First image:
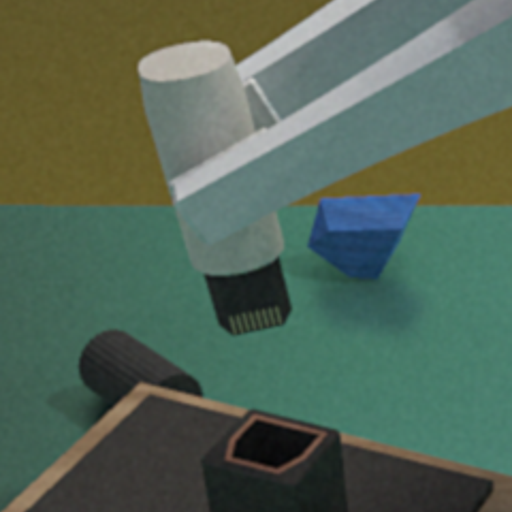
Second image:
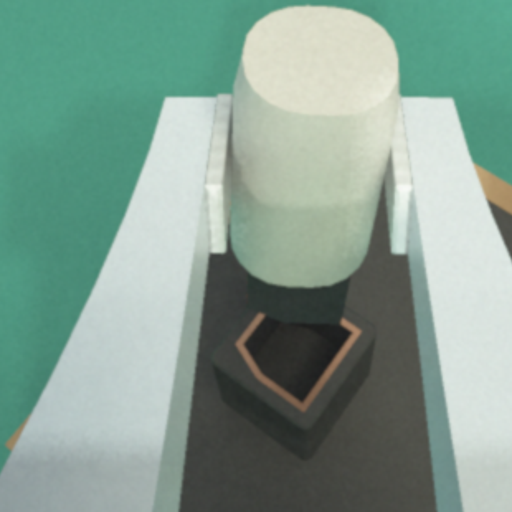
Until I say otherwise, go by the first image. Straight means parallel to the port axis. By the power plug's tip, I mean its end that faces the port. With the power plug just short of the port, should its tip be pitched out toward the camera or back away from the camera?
Back away from the camera
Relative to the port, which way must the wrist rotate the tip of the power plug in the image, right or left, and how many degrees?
Left, 7 degrees
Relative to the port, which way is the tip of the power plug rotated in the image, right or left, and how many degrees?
Right, 7 degrees
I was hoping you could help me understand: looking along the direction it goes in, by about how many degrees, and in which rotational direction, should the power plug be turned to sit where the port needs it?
35° clockwise
